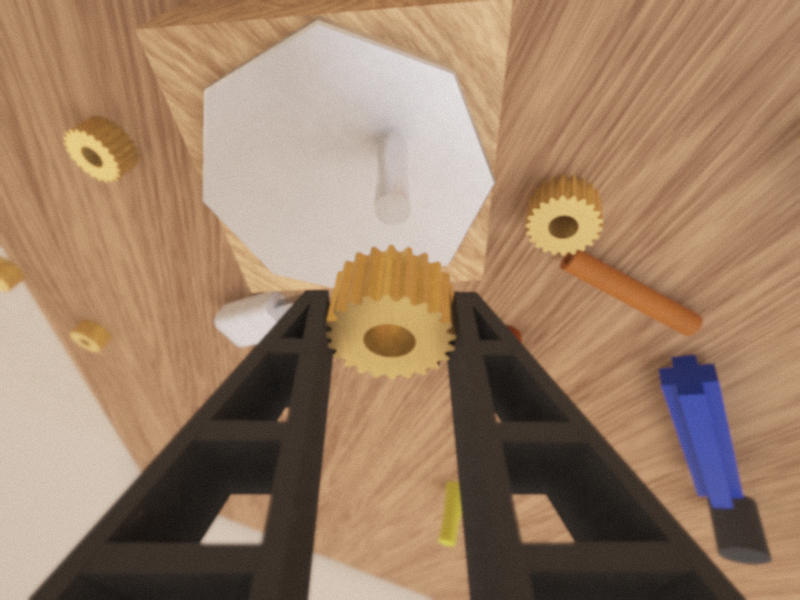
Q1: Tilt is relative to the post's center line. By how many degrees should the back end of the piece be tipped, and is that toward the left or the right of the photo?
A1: 4°, toward the right.
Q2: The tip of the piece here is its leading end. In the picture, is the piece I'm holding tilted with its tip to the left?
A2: No
